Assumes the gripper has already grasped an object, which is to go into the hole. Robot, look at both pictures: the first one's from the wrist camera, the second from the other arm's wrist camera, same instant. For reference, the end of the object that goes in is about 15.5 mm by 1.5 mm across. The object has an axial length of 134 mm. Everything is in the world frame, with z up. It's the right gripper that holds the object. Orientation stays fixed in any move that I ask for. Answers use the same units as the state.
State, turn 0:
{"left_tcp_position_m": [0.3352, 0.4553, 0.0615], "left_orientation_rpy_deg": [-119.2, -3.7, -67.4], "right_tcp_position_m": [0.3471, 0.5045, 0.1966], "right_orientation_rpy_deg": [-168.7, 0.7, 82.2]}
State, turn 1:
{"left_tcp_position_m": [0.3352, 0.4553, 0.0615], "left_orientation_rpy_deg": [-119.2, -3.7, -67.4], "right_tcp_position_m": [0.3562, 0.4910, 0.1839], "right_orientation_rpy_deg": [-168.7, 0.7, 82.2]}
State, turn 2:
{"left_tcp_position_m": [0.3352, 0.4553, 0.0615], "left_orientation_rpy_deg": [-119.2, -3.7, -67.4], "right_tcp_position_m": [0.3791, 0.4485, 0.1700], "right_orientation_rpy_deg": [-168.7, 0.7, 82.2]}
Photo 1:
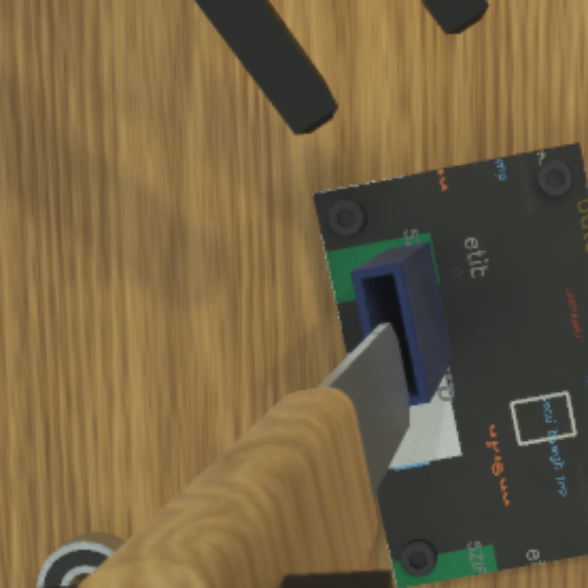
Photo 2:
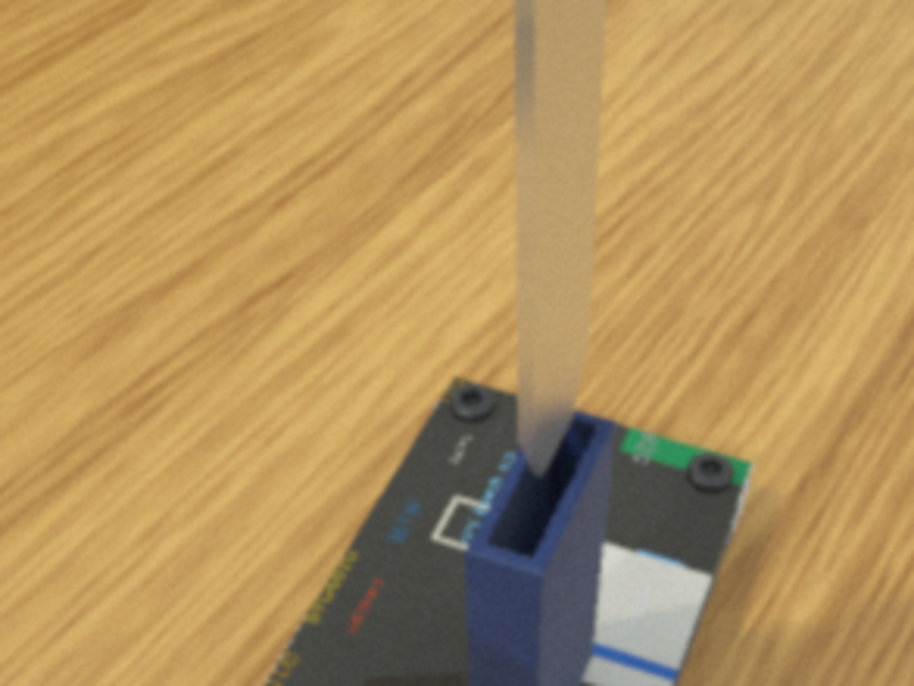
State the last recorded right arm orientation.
[-168.7, 0.7, 82.2]

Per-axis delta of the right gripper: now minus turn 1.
[0.0229, -0.0425, -0.0139]

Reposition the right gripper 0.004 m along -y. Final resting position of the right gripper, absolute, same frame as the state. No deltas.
[0.3791, 0.4445, 0.1700]
